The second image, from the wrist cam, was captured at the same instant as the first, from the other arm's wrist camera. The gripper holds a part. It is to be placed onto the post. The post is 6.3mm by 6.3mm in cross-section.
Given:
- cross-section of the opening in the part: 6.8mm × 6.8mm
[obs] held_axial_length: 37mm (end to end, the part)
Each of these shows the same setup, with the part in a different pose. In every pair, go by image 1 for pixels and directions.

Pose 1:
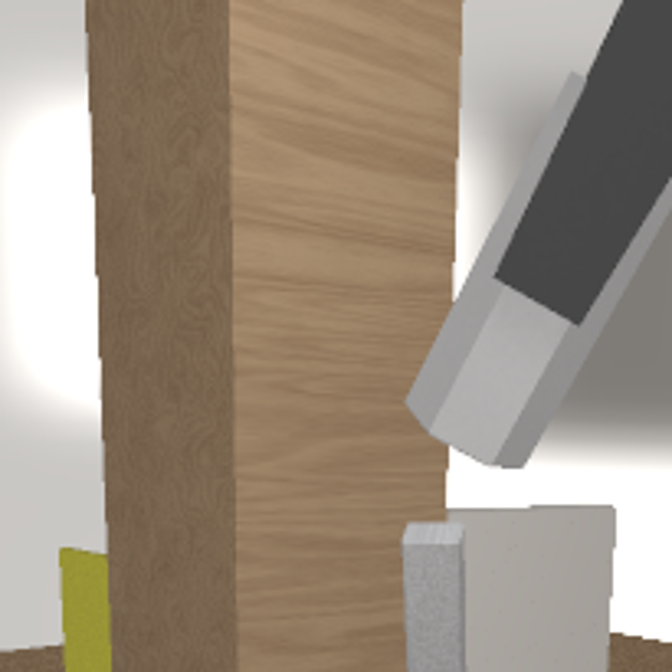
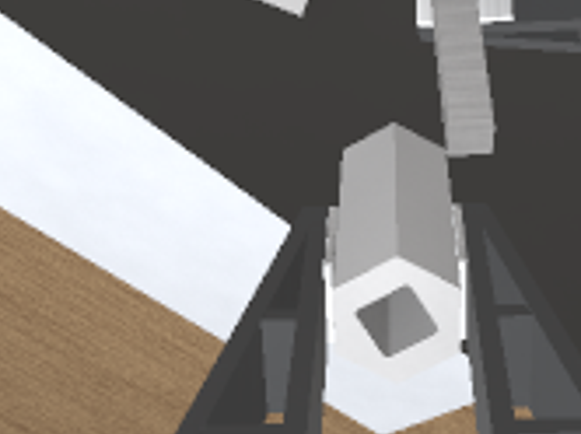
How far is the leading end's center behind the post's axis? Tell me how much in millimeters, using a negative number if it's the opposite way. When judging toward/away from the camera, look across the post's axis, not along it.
10.6
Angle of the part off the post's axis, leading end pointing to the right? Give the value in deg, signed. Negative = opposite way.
-28.8
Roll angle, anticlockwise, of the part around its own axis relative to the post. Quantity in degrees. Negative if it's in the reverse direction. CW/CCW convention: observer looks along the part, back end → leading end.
29.1
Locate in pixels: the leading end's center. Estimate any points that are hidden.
(463, 437)
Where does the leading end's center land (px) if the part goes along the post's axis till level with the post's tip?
(464, 500)

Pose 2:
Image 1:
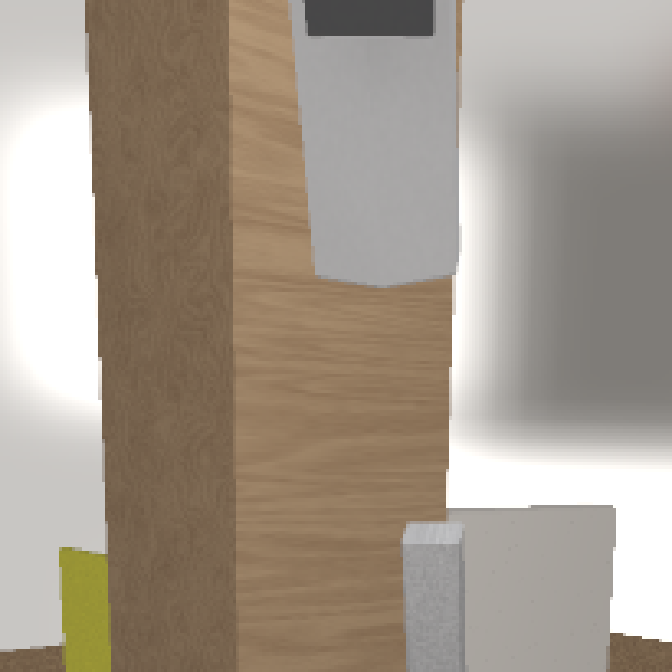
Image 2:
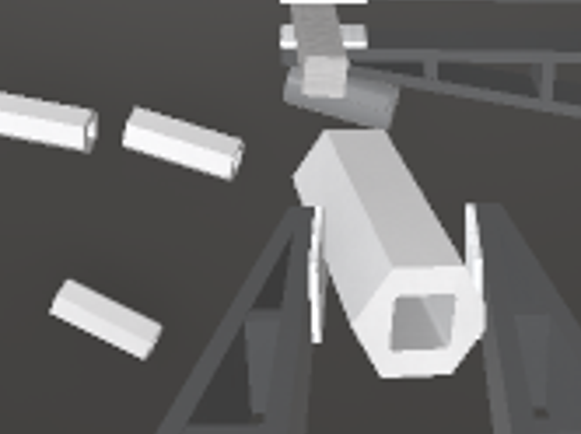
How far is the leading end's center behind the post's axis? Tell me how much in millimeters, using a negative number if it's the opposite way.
-1.4
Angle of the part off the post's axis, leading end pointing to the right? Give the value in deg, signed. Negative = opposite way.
0.7
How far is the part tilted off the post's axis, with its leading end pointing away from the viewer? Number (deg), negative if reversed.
7.1
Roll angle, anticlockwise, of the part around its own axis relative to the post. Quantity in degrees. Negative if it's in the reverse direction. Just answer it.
2.0
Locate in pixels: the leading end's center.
(389, 265)
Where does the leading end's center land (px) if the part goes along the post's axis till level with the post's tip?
(401, 538)

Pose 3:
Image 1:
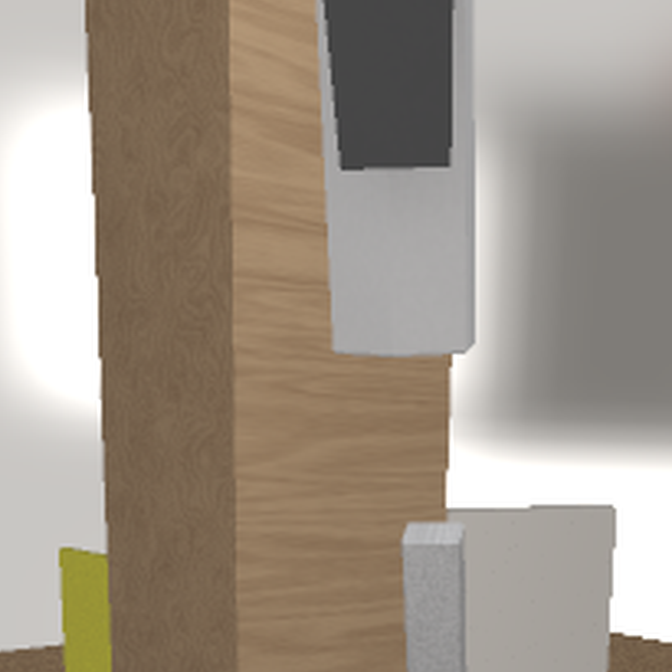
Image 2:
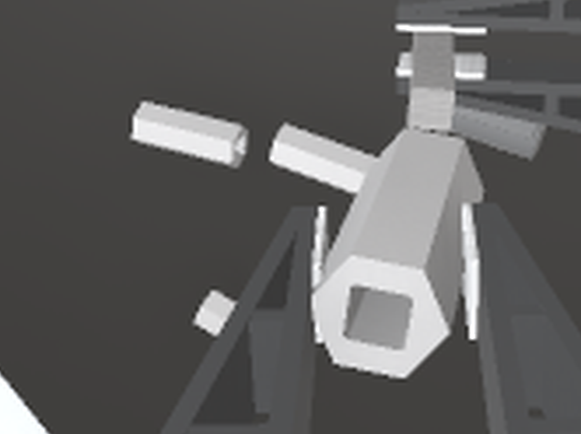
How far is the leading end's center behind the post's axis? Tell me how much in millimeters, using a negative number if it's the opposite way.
0.5
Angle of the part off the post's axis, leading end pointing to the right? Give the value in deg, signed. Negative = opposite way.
-0.7
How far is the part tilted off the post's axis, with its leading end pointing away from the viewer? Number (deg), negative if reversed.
-7.4
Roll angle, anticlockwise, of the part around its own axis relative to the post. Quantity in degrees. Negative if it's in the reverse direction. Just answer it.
-2.0
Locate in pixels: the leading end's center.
(406, 350)
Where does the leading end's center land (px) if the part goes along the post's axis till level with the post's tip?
(413, 532)

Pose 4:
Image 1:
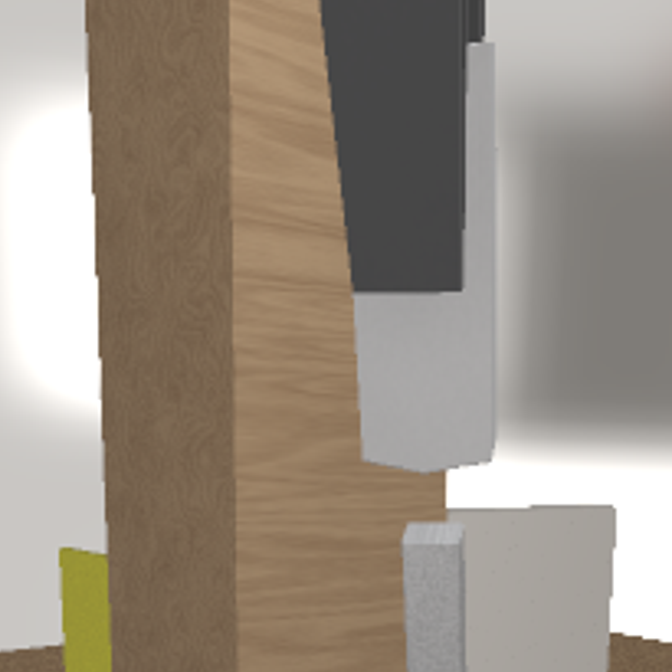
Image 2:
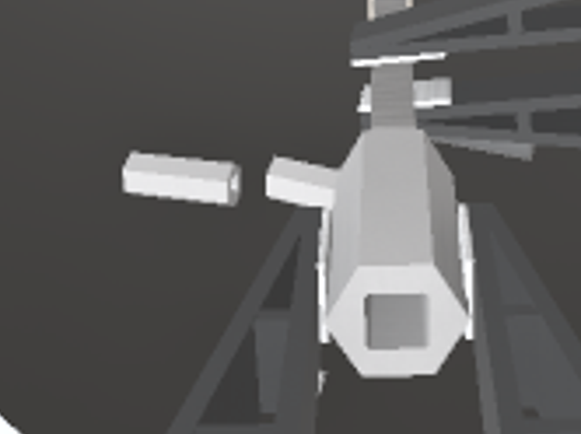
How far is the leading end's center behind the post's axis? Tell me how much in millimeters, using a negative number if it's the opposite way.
0.0
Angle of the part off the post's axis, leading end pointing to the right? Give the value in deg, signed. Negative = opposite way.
0.0
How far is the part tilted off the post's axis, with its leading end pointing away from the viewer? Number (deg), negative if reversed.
0.0
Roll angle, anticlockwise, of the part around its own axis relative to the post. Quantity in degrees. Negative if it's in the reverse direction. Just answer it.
0.0
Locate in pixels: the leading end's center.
(430, 451)
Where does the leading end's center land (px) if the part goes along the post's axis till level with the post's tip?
(433, 533)

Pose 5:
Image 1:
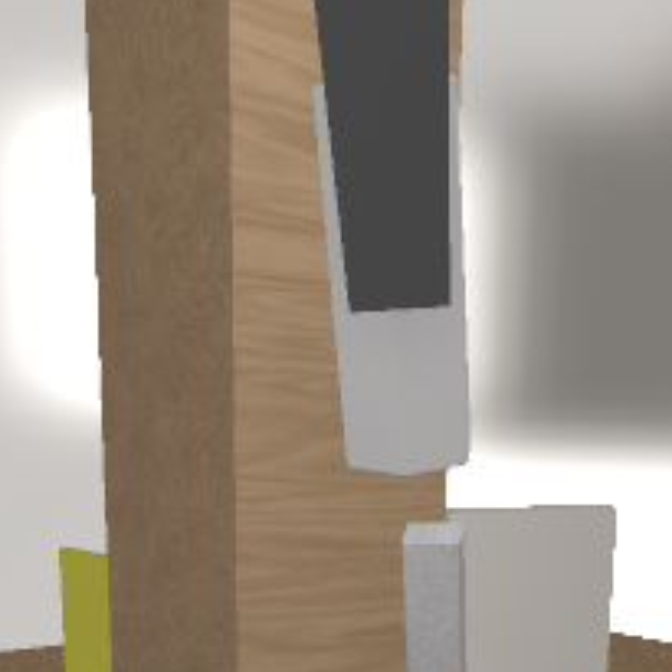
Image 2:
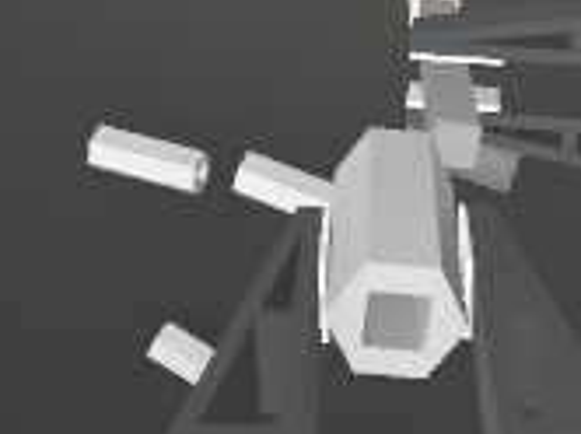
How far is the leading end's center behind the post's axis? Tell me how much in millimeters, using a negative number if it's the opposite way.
8.3
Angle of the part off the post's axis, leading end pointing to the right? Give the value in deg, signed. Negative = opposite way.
1.4
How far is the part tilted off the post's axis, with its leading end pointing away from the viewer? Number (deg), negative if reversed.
-0.1
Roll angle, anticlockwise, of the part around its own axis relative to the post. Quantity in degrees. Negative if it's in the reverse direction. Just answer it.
1.9
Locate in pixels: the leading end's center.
(410, 456)
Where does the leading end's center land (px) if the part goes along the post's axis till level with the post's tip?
(412, 508)

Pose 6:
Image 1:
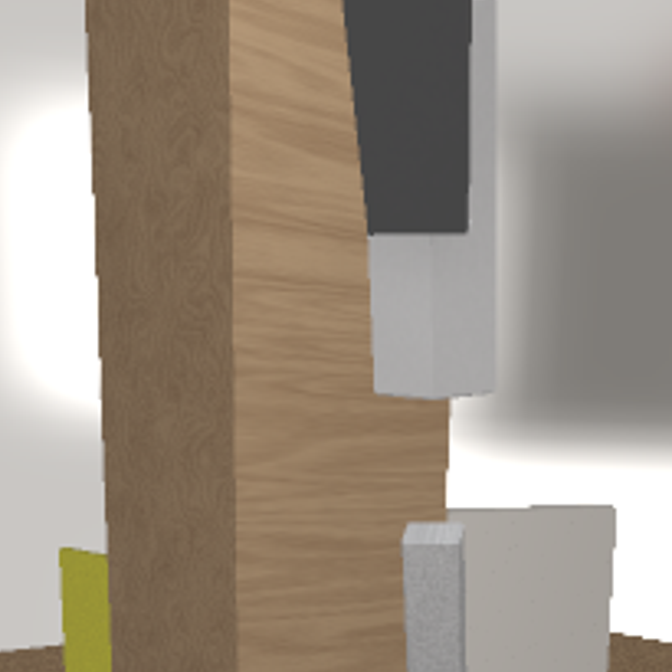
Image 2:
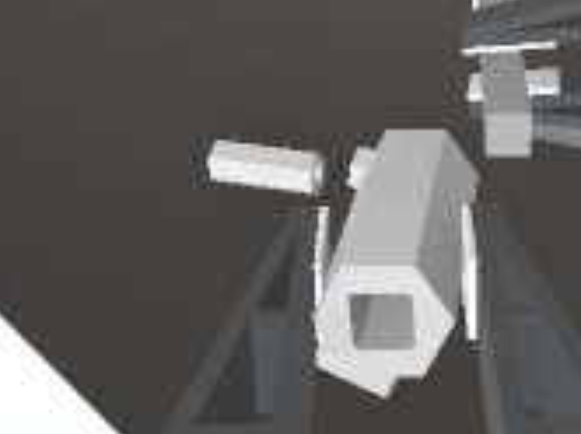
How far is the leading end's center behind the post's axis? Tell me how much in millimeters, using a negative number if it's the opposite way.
12.1
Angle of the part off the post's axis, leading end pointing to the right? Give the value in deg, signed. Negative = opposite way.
-0.4
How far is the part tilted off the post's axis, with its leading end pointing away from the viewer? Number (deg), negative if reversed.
-4.6
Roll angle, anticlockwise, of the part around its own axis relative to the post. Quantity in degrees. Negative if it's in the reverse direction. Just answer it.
3.4
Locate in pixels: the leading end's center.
(436, 388)
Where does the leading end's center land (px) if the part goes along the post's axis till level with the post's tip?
(439, 496)
